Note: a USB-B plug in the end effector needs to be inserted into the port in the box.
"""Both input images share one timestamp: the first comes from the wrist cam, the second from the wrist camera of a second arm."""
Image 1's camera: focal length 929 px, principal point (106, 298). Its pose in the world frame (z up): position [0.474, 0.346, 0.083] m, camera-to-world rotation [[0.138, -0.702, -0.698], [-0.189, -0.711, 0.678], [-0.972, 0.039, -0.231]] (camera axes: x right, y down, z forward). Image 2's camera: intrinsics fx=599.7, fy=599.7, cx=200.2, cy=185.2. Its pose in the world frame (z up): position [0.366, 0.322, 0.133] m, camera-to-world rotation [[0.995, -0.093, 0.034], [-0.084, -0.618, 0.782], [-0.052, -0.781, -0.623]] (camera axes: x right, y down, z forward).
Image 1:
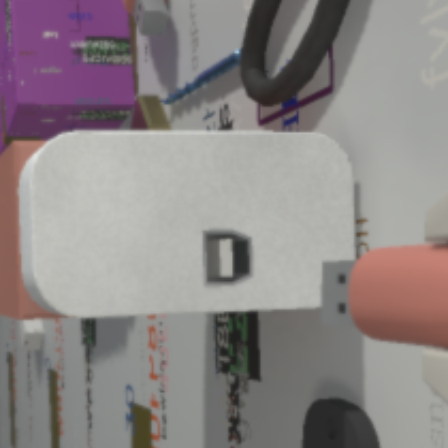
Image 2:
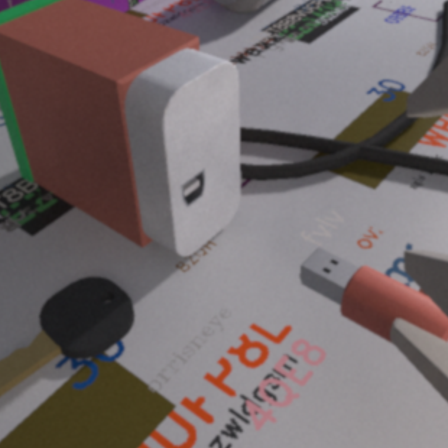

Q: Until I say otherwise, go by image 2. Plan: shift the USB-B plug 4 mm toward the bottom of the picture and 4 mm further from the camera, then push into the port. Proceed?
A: Not yet. That move goes the wrong way. Turn the USB-B plug 2.8° anticlockwise, as seen from its tail end. Move the USB-B plug 4 mm toward the top of the picture and 4 mm further from the camera. Then guide it straight in.
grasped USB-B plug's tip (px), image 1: (346, 293)
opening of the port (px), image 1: (227, 257)
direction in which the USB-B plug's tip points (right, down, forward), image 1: [-0.23, -0.02, 0.97]
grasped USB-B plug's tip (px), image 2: (308, 266)
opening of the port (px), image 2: (194, 189)
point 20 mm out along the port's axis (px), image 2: (249, 217)
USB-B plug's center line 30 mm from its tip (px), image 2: (426, 328)
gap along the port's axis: 42 mm
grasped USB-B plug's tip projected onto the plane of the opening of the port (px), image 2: (180, 199)
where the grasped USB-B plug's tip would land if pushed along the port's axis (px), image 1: (228, 290)
